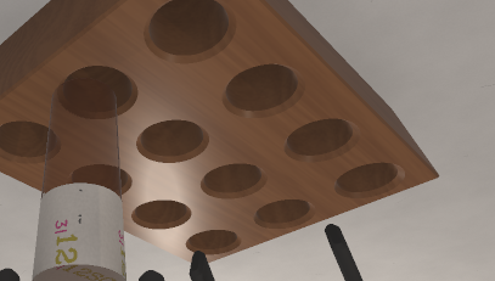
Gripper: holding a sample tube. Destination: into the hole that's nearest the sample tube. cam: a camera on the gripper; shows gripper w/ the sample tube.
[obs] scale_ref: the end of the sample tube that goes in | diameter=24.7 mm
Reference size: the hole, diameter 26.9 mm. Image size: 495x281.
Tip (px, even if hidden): [84, 98]
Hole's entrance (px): [97, 94]
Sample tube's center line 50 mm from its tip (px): [80, 237]
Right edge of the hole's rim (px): [132, 94]
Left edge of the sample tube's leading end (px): [55, 98]
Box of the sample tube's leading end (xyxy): [55, 78, 112, 117]

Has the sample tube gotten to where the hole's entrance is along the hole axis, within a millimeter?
Yes

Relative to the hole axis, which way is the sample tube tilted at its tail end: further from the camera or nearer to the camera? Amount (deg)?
Nearer, 1°

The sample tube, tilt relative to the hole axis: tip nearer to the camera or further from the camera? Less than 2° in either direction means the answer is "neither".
neither

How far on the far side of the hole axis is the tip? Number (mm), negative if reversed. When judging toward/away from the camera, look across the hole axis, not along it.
2

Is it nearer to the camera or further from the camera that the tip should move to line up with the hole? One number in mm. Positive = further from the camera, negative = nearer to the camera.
-2

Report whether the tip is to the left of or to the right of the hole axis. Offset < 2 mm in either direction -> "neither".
Left

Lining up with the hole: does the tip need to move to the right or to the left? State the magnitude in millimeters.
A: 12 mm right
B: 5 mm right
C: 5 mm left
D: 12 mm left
B
